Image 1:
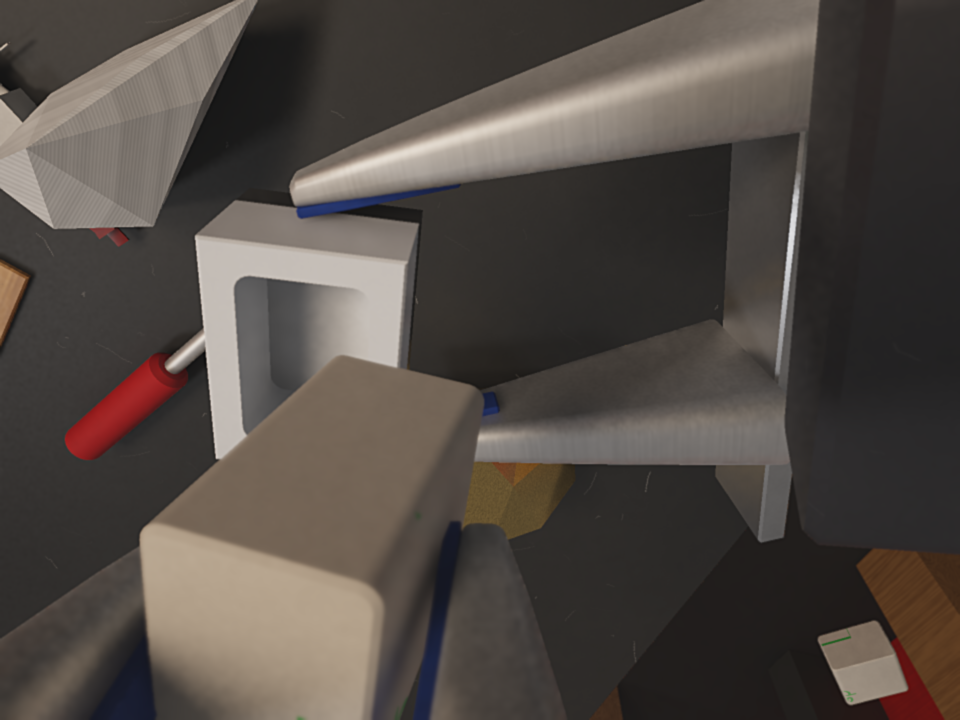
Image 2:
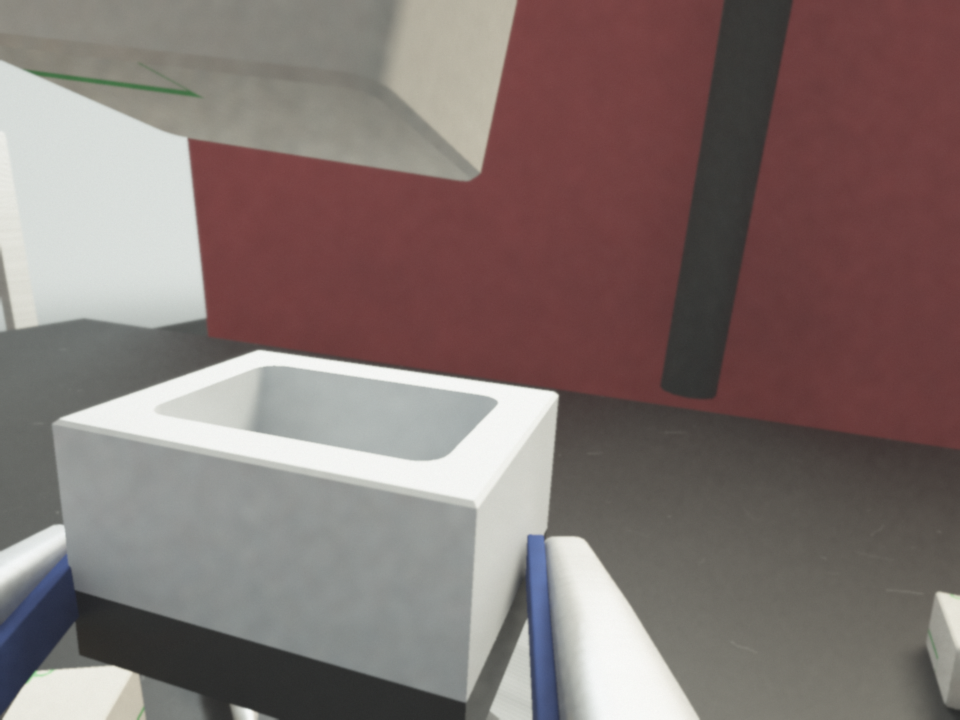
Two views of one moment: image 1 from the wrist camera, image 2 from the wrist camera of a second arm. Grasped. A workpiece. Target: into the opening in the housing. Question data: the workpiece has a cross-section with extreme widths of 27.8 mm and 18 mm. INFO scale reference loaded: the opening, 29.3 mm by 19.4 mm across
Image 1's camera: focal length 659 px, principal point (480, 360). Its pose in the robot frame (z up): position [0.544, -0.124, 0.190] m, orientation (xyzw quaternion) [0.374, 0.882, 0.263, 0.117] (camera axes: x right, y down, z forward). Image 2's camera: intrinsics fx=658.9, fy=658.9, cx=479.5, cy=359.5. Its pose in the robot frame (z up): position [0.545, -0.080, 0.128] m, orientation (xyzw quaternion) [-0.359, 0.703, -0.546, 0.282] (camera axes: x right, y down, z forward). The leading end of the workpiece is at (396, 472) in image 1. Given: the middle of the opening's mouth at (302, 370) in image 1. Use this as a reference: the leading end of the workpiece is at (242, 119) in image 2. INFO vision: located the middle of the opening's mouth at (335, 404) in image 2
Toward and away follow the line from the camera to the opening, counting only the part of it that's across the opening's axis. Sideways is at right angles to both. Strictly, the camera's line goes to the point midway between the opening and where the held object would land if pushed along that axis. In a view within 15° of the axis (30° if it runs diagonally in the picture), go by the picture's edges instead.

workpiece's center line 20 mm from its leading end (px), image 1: (323, 590)
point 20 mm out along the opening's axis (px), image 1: (263, 452)
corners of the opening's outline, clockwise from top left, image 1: (232, 273), (371, 290), (363, 452), (243, 439)
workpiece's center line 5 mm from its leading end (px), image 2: (257, 40)
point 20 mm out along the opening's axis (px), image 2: (335, 196)
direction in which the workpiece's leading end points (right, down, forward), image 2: [-0.21, 0.98, 0.07]
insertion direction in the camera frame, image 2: [-0.05, 0.97, 0.25]
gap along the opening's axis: 25 mm
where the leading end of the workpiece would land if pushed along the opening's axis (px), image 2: (255, 476)
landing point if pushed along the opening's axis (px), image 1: (416, 365)
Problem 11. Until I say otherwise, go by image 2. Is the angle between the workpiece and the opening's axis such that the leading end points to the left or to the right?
left
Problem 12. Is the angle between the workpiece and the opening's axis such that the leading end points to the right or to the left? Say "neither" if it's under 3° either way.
left
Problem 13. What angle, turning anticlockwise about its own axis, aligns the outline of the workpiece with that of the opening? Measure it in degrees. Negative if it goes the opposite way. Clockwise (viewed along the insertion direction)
1
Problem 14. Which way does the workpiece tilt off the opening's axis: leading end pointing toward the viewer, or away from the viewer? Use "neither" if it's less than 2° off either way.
toward
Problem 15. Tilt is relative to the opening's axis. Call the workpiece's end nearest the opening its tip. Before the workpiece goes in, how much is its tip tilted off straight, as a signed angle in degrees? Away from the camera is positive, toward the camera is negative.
-8°
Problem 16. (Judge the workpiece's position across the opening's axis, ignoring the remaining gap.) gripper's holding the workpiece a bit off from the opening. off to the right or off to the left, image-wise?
to the left
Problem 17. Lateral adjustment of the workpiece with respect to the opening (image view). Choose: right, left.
Right
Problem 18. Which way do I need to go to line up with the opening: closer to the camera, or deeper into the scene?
Deeper into the scene.
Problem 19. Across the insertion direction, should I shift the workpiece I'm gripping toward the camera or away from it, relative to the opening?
I should shift it away from the camera.
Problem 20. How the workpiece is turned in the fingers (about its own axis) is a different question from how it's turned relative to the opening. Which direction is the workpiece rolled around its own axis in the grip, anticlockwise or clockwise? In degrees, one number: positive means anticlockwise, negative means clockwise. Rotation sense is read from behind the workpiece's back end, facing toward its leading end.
-10
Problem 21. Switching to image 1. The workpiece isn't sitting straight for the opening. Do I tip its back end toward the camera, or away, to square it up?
Away
